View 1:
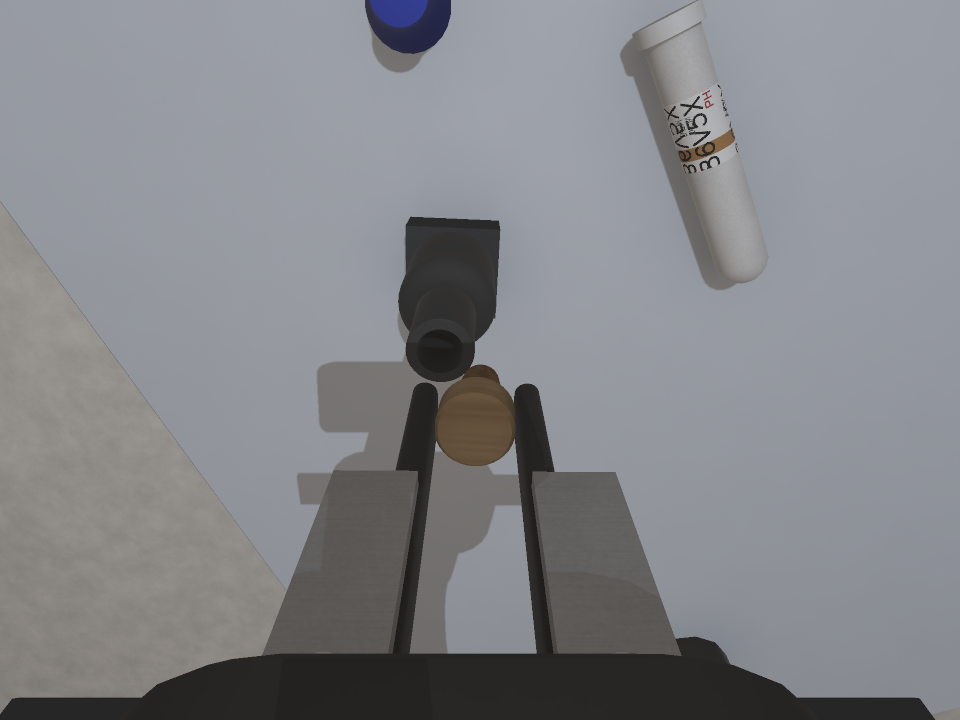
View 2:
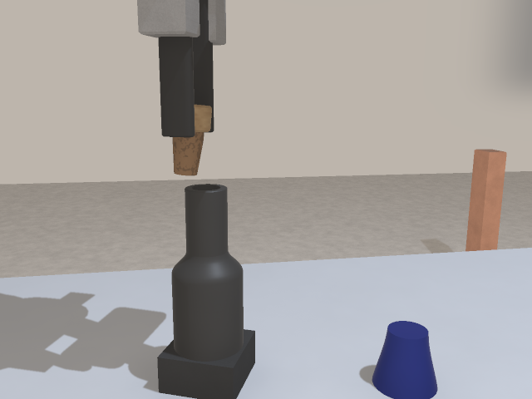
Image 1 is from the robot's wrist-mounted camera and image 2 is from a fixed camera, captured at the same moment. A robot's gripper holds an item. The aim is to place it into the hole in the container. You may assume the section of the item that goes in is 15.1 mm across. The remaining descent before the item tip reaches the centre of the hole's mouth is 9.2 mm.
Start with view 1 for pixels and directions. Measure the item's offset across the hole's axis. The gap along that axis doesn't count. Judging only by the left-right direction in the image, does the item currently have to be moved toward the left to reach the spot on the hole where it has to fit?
Yes

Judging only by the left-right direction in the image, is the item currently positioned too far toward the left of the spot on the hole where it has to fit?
No

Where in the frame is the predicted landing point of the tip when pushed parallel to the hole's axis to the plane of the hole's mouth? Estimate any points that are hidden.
[480, 369]

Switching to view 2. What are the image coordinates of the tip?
[185, 173]

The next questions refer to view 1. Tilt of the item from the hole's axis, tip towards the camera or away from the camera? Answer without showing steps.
Away

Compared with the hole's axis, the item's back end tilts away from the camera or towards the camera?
Towards

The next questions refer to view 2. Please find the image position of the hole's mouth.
[206, 187]

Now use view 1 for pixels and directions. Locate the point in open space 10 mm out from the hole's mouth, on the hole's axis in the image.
[438, 364]

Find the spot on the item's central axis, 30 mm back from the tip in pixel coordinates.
[475, 424]

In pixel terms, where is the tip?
[480, 381]

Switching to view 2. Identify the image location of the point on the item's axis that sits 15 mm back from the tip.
[187, 144]

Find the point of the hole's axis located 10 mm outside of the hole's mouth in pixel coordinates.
[205, 168]

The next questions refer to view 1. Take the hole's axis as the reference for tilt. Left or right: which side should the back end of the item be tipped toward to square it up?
Right

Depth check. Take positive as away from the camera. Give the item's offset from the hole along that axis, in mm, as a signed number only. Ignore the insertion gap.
+5.2

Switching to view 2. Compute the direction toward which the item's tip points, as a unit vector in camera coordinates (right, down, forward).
[-0.10, 0.98, 0.17]

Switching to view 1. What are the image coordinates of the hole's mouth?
[440, 351]

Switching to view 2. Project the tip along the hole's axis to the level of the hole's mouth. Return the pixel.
[186, 191]
